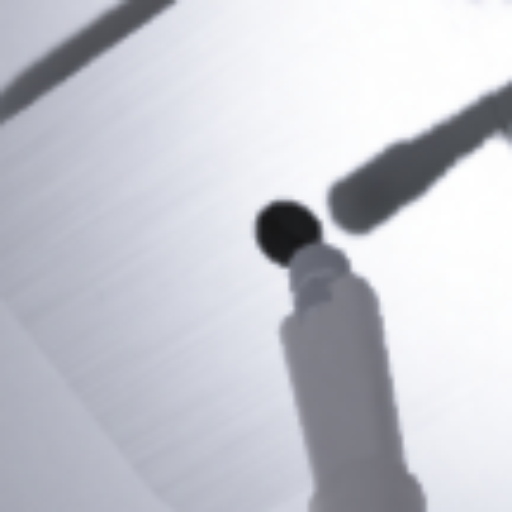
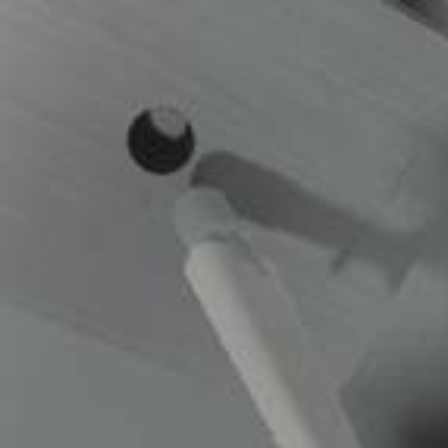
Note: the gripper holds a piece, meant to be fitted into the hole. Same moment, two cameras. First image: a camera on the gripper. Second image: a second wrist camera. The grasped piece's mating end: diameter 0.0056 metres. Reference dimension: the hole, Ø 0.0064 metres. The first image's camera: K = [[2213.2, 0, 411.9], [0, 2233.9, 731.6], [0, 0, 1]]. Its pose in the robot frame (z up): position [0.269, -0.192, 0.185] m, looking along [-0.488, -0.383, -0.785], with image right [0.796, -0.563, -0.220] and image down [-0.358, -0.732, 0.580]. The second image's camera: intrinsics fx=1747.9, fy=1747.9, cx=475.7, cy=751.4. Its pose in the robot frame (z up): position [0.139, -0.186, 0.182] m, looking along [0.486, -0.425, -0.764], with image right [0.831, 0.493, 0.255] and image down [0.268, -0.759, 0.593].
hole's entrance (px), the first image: (289, 234)
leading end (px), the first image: (320, 272)
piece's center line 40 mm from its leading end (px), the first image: (366, 503)
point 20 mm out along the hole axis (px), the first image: (224, 334)
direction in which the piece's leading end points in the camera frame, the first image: [-0.11, -0.57, 0.81]
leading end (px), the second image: (199, 210)
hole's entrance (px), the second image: (161, 141)
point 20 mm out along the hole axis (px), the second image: (187, 215)
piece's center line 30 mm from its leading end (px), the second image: (306, 418)
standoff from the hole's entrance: 7.6 mm
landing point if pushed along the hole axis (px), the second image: (189, 182)
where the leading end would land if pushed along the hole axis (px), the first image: (342, 235)
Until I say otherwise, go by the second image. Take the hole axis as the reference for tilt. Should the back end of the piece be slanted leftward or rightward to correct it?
It should be slanted leftward.
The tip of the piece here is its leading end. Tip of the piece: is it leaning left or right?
Left.
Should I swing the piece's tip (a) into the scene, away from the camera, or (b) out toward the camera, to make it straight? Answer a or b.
a
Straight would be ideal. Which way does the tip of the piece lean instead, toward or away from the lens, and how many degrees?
Toward the lens, 19°
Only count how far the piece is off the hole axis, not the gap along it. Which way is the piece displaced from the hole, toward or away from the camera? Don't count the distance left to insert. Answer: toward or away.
away
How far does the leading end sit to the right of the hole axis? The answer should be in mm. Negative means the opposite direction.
1.2
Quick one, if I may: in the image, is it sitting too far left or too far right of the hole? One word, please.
right
